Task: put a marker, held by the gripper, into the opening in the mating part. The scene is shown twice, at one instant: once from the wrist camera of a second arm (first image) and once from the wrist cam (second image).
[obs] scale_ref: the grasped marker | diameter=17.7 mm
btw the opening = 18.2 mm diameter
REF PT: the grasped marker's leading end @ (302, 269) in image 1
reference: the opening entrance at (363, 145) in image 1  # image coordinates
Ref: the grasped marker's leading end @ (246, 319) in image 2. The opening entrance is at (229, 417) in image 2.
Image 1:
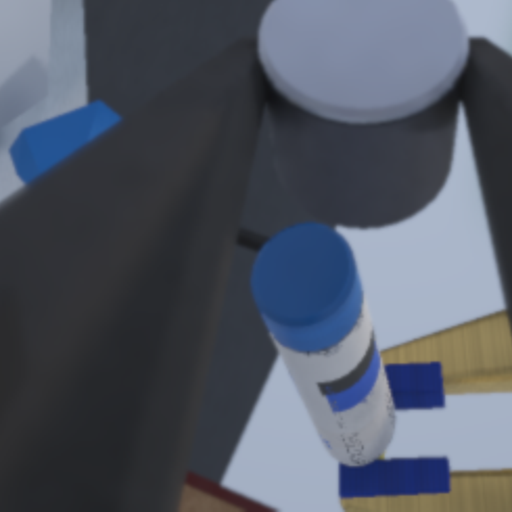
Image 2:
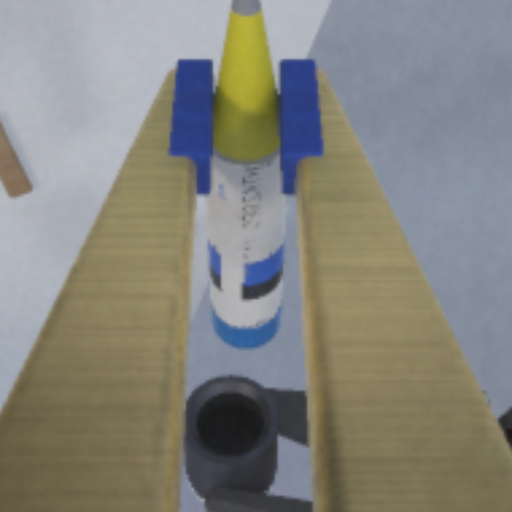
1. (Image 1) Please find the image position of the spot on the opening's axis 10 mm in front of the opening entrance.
(363, 184)

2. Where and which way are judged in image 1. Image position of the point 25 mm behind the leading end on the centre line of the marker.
(325, 333)

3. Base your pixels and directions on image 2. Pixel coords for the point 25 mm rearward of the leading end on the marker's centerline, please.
(246, 263)

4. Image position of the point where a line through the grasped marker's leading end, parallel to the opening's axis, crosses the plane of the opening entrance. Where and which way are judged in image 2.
(246, 384)

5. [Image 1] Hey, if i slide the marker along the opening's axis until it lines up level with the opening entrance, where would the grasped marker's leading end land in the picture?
(291, 172)

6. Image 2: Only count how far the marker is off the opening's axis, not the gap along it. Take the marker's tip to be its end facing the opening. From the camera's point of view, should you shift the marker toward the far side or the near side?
The near side

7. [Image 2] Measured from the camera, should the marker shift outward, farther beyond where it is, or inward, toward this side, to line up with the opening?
Inward

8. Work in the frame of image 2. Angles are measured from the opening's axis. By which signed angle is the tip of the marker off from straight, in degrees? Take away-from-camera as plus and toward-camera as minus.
+7°

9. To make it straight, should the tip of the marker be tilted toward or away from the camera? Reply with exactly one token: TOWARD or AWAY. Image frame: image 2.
TOWARD

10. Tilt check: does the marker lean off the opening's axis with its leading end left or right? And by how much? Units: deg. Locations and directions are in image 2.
0 deg
